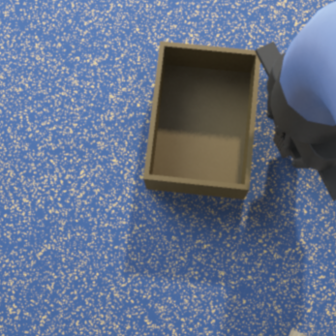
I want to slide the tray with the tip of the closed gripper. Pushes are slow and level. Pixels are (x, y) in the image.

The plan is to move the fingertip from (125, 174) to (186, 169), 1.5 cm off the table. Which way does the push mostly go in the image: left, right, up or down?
right

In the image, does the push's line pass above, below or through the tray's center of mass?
Below it

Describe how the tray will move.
It slides, and turns counterclockwise by about 25° (seen from above).
